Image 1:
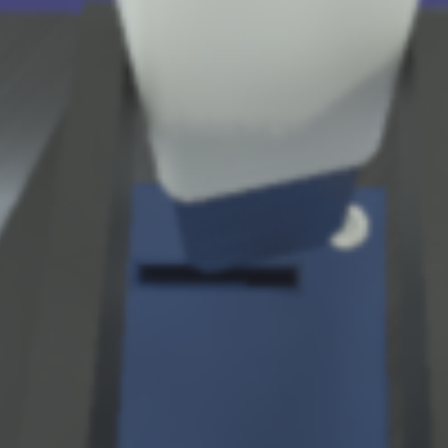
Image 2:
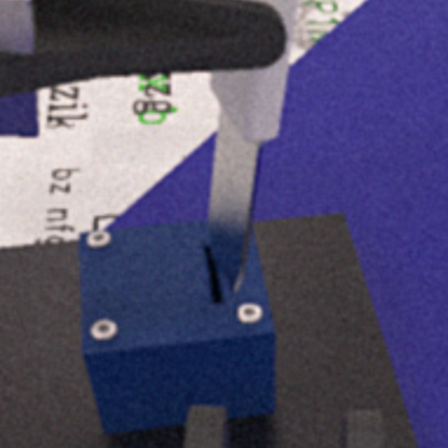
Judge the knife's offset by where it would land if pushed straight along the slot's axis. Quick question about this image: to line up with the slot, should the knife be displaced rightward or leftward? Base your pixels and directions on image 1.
It should be displaced leftward.
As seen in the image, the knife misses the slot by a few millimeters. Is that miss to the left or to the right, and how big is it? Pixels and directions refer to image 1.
To the right, 6.4 mm
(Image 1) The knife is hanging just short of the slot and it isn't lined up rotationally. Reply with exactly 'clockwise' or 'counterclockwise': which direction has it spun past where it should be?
counterclockwise
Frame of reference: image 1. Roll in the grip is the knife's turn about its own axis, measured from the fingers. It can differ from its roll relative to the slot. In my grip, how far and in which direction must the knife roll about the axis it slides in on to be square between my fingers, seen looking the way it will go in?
14° clockwise
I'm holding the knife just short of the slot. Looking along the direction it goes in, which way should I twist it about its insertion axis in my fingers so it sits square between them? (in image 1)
Clockwise
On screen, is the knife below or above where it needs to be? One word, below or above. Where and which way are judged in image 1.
above
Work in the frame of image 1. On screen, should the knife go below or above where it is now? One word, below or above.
below
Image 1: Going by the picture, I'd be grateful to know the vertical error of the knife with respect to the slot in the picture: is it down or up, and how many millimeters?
Up, 1.8 mm
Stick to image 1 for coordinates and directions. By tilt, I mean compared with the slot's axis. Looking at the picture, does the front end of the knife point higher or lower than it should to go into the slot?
lower
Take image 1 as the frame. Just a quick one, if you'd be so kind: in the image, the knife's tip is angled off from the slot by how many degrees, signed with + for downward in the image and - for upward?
+8°
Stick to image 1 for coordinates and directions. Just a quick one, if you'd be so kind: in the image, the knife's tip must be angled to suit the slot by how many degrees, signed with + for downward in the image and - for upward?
-8°
